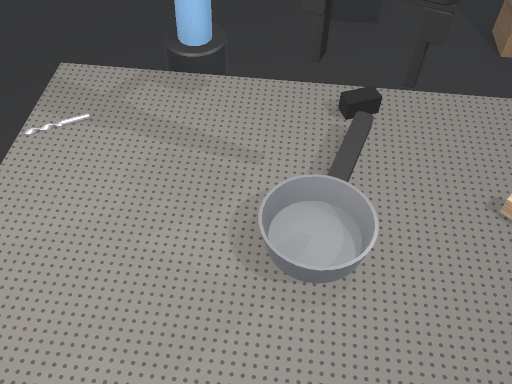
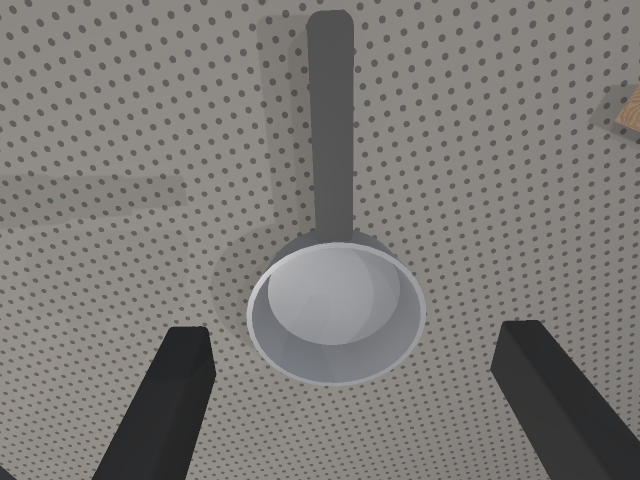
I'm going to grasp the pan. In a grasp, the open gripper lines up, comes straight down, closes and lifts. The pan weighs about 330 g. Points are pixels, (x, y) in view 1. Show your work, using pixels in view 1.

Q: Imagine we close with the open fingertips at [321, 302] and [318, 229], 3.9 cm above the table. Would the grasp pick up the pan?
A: Way in: clear.
Between the pads: nothing. They close 0.4 cm short of it.
Answer: No.
